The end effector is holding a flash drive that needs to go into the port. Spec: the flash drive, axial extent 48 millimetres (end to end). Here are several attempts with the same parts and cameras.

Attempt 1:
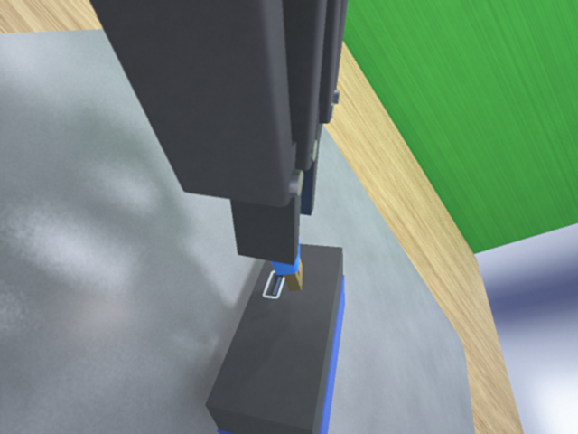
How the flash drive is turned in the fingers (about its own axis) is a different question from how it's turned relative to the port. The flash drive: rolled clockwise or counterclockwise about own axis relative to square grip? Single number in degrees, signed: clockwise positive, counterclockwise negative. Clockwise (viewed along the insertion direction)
-10

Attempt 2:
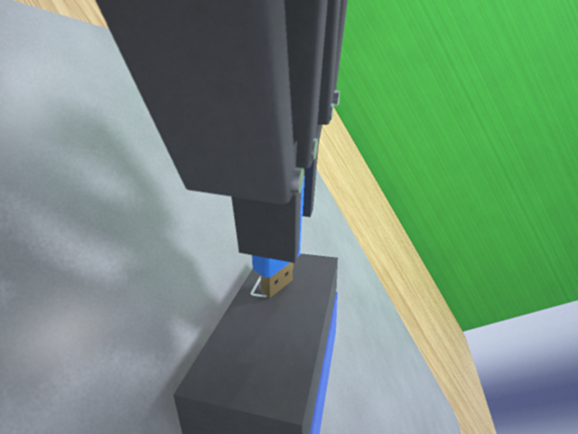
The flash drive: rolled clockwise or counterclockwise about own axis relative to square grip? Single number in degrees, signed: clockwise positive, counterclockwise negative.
29

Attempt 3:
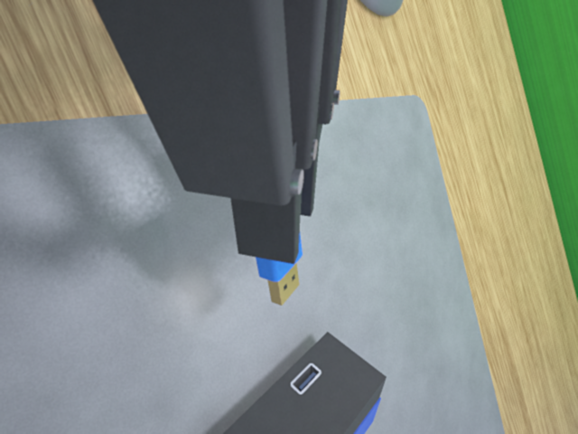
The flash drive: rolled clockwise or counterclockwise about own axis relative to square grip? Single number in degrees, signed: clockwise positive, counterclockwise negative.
17

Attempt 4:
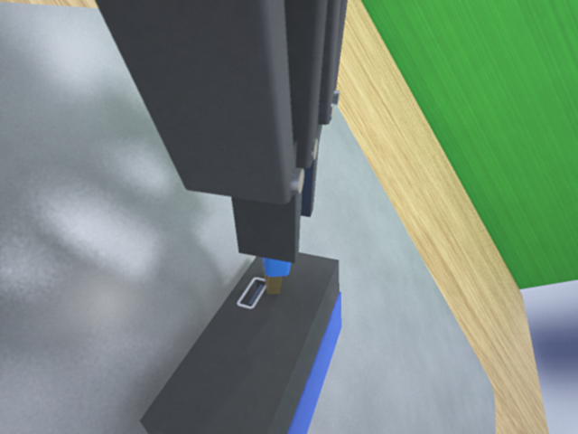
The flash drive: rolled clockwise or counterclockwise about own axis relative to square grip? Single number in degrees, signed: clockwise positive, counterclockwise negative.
-25

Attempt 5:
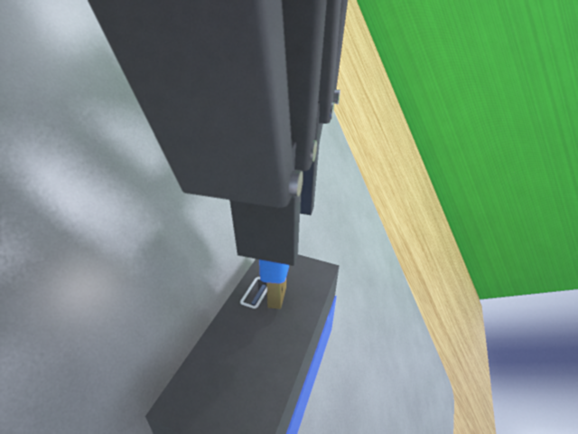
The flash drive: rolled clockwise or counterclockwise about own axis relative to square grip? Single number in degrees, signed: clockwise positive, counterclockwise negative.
-6

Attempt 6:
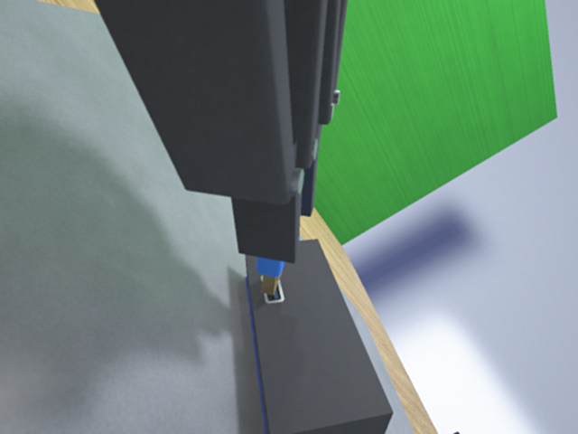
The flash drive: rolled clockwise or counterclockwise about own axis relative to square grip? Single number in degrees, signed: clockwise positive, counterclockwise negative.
0
